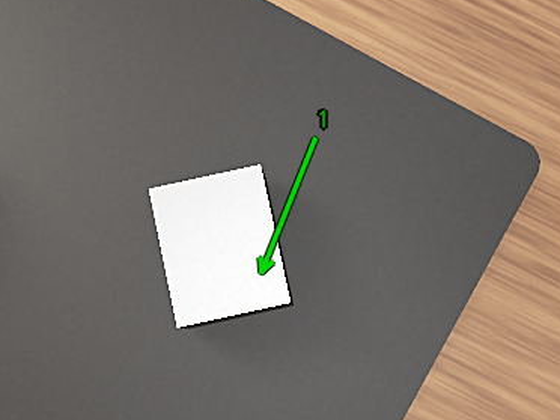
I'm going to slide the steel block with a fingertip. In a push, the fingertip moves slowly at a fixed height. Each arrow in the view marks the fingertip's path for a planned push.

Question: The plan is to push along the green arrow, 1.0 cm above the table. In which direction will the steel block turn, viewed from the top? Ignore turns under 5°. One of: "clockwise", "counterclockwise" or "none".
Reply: clockwise
